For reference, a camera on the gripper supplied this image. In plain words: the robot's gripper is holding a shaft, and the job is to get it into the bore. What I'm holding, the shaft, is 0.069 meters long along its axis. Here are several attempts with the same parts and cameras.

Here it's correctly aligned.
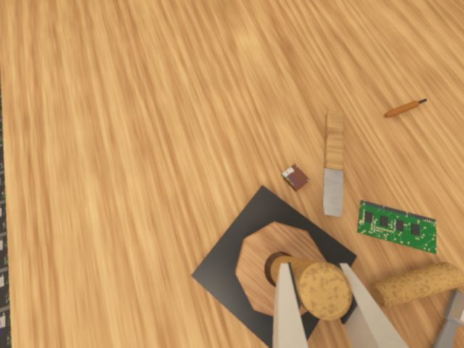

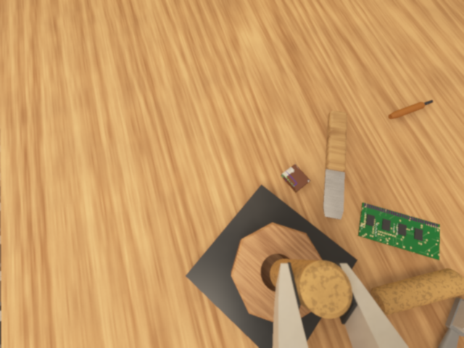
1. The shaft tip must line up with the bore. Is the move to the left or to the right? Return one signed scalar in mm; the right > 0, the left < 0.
-3
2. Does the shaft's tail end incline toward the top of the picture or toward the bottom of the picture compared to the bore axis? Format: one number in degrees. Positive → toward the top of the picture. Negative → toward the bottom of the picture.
2.2
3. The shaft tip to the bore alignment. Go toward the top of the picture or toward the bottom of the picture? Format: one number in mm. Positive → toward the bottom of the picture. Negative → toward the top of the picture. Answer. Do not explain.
-1
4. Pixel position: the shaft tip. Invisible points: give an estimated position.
[284, 274]

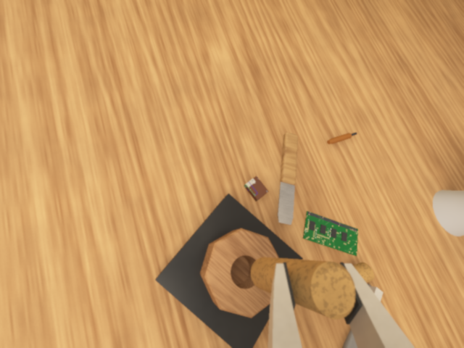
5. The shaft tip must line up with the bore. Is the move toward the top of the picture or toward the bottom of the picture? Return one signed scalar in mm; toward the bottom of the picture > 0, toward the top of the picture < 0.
2
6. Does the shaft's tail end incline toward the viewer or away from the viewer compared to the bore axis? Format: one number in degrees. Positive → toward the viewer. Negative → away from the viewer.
0.3
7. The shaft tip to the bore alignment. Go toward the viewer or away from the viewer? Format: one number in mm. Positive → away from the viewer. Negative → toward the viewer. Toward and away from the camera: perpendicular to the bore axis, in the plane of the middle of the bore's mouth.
0
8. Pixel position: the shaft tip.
[263, 272]

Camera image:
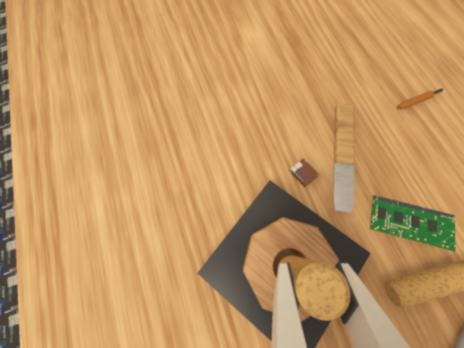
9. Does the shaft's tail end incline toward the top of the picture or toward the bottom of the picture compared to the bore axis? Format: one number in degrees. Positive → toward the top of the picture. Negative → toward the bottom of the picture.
-0.1
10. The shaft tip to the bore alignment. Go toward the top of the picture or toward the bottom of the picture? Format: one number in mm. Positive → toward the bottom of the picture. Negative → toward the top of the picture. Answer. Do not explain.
-2
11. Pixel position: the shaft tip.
[292, 271]

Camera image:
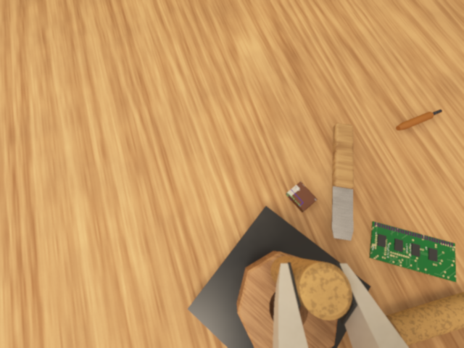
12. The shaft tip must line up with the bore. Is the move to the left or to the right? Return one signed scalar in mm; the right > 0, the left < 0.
1
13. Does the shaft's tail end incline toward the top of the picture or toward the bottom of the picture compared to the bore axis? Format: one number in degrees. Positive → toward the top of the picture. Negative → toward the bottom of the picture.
0.0
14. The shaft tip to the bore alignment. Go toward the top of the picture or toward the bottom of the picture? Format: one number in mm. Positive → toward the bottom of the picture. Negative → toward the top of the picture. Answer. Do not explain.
21
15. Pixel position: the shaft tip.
[284, 271]

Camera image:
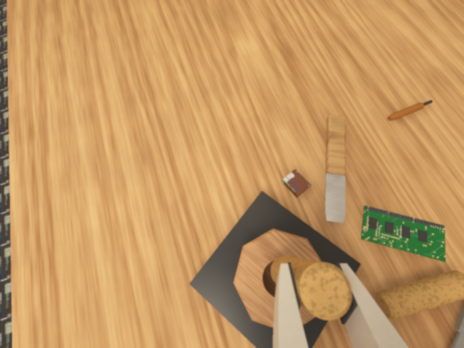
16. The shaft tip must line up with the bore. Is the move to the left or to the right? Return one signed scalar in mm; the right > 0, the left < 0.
-2
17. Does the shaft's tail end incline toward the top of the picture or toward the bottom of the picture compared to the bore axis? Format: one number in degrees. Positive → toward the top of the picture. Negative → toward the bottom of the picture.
-1.1
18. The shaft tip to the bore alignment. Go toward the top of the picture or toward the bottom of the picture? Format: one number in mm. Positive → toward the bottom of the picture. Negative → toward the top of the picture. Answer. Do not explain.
5
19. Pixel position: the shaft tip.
[284, 271]

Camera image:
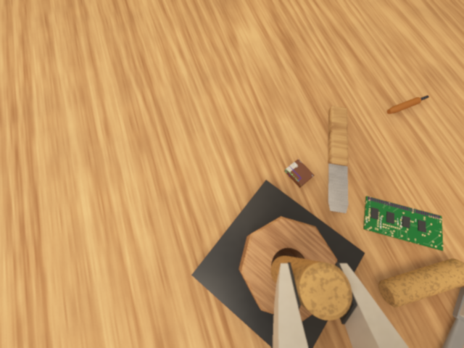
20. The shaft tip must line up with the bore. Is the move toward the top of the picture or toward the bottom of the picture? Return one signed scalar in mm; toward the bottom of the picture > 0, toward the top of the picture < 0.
-3
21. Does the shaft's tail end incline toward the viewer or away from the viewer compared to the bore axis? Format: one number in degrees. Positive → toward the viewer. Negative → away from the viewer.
1.5
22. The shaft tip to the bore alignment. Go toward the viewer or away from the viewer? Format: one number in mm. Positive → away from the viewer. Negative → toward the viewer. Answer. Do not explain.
3
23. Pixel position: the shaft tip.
[284, 271]

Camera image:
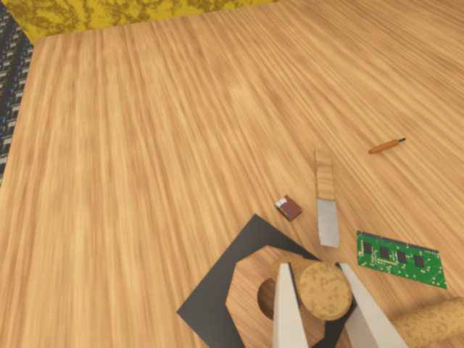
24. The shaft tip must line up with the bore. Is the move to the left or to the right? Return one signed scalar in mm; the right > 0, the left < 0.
-7
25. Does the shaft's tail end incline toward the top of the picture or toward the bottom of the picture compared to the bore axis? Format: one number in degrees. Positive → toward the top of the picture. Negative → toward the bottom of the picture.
-14.9
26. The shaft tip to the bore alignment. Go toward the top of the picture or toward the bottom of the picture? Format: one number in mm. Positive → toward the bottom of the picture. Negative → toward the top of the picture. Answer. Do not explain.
15
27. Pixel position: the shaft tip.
[284, 271]
